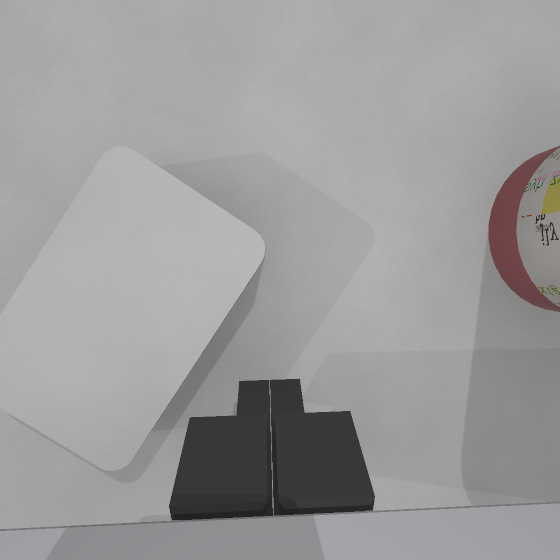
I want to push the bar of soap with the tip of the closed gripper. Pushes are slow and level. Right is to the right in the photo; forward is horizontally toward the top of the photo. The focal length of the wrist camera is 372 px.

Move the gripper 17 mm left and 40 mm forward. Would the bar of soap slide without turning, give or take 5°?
No

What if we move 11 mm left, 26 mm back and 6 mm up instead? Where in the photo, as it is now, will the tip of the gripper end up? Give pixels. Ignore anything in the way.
[234, 491]
